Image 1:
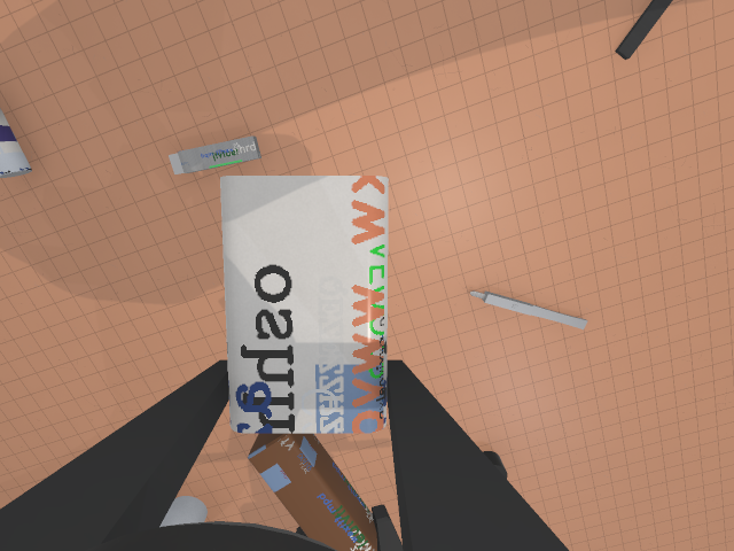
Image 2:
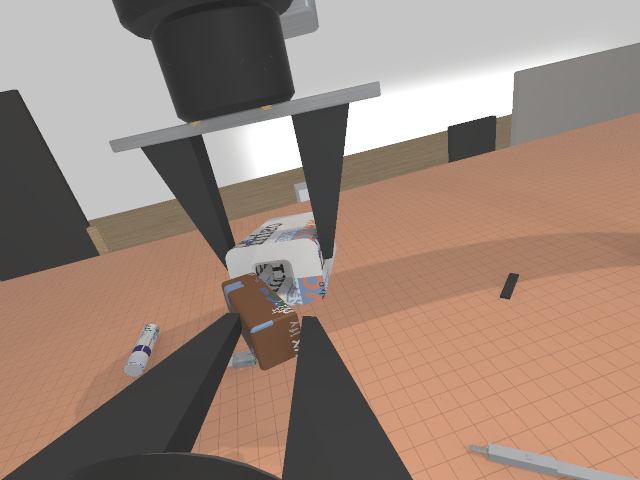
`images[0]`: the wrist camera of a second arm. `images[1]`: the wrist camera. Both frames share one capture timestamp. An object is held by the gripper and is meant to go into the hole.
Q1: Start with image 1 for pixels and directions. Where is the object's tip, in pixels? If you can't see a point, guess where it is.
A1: [272, 431]
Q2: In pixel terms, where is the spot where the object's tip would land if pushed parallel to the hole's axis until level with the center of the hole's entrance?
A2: [271, 403]
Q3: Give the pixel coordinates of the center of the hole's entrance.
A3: [311, 403]
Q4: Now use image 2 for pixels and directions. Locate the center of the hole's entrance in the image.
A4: [274, 281]
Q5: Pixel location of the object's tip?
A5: [242, 292]
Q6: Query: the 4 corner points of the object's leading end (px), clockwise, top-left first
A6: [222, 283], [253, 272], [261, 301], [230, 312]
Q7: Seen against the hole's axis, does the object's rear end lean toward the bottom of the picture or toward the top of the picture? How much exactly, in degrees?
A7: up, 4°
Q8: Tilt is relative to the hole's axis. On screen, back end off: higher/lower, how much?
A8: Higher, 4°
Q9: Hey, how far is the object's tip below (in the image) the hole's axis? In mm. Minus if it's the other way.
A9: 2.6
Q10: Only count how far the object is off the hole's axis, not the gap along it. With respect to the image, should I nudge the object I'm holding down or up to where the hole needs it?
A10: up
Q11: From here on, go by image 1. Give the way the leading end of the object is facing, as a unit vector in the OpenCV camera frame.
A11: [-0.55, -0.82, -0.12]
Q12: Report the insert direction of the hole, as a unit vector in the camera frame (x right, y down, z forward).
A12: [0.00, -0.99, -0.11]
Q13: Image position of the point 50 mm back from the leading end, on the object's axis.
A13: [346, 531]
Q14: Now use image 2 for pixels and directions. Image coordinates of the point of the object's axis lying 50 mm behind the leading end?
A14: [272, 332]
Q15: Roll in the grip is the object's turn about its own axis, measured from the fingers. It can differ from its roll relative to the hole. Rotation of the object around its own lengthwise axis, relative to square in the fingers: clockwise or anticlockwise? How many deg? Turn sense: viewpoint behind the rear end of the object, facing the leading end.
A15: anticlockwise, 14°
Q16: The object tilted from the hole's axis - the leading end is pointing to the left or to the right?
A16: left
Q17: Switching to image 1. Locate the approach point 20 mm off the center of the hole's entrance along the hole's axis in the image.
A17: [311, 454]
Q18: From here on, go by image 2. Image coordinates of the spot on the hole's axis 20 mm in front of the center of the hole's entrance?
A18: [263, 296]
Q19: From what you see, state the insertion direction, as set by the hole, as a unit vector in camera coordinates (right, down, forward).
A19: [0.13, -0.27, 0.95]
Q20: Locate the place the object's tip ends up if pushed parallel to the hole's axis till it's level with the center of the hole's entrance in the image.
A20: [248, 284]
